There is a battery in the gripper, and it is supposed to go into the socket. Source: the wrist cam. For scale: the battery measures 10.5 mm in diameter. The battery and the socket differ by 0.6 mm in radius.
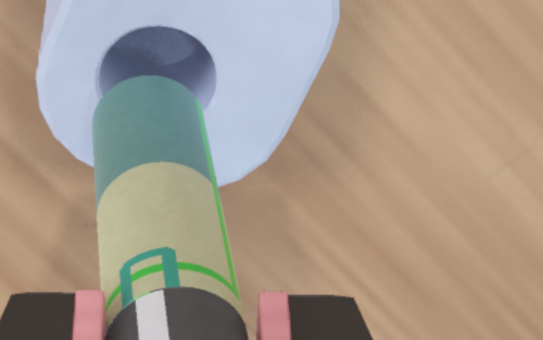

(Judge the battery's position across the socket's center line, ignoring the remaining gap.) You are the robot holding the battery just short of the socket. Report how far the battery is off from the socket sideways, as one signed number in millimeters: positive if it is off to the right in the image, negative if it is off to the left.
-1.1 mm
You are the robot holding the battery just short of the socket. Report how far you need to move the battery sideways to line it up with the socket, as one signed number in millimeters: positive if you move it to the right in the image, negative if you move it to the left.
+1.1 mm
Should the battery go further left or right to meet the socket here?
right
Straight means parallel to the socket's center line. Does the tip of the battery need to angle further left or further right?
Further right
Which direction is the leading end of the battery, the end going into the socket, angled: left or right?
left
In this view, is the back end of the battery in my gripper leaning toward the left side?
No
